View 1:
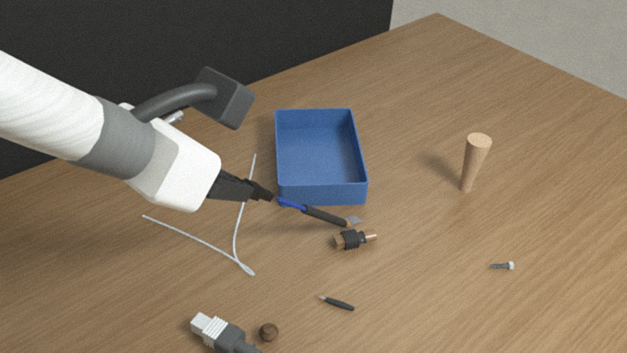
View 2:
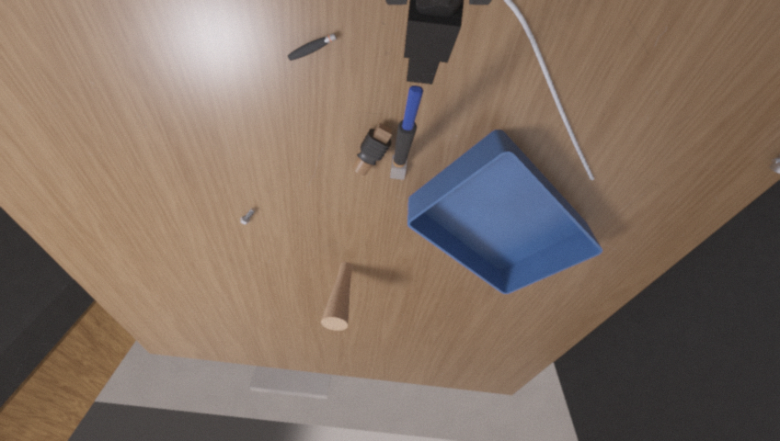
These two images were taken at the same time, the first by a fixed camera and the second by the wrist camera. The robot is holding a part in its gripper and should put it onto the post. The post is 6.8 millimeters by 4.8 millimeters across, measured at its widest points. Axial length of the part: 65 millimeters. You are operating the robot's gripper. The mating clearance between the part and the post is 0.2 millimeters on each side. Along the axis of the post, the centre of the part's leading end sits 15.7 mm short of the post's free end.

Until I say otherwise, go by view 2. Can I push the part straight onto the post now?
Yes. It's lined up and straight, so guide it straight on.

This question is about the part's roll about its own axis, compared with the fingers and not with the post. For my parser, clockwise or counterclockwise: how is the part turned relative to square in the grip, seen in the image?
clockwise

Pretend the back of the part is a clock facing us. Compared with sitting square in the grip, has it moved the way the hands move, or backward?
It has moved the way the hands move, 6°.
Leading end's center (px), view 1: (269, 196)
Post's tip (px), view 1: (277, 199)
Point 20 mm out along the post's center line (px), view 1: (267, 195)
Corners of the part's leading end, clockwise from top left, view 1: (268, 189), (275, 195), (270, 202), (263, 196)
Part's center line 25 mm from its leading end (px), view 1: (255, 191)
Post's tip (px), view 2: (416, 89)
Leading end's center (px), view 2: (420, 72)
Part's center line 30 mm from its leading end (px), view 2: (431, 24)
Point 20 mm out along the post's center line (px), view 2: (421, 67)
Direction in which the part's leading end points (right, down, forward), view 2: [-0.01, 0.02, 1.00]
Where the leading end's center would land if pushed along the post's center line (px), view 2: (416, 89)
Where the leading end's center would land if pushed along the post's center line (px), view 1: (277, 199)
